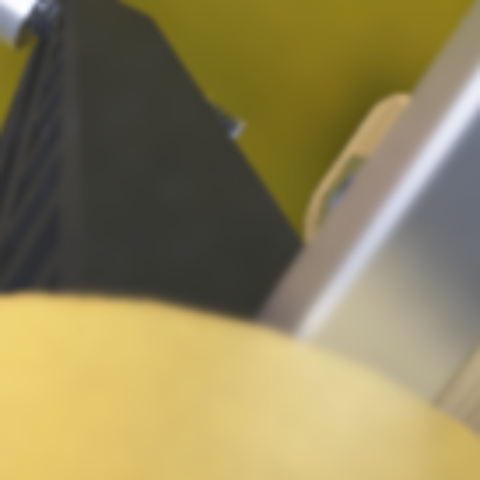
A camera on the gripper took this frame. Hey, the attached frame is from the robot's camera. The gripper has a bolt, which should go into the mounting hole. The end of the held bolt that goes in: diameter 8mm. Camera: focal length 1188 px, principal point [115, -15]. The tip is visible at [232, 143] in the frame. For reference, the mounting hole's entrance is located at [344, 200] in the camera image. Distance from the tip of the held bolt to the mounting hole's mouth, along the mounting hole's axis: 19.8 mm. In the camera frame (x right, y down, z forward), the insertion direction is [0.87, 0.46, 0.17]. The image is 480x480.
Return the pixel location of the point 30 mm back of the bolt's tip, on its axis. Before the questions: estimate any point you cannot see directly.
[77, 35]
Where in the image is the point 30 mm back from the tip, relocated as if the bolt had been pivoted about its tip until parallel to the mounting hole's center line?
[60, 57]
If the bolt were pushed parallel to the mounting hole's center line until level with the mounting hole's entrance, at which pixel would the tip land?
[340, 198]
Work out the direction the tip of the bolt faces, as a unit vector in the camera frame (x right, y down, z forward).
[0.81, 0.55, -0.23]
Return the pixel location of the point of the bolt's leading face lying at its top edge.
[246, 123]
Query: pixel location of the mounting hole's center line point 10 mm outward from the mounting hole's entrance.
[290, 173]
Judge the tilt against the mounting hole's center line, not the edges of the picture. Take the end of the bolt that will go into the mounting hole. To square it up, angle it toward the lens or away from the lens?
Away from the lens
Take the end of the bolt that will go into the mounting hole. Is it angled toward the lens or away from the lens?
Toward the lens
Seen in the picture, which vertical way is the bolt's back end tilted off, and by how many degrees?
Up, 8.2°
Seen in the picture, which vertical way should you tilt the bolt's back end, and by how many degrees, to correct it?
Down, 8.2°
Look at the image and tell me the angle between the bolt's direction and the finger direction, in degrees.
112.9°
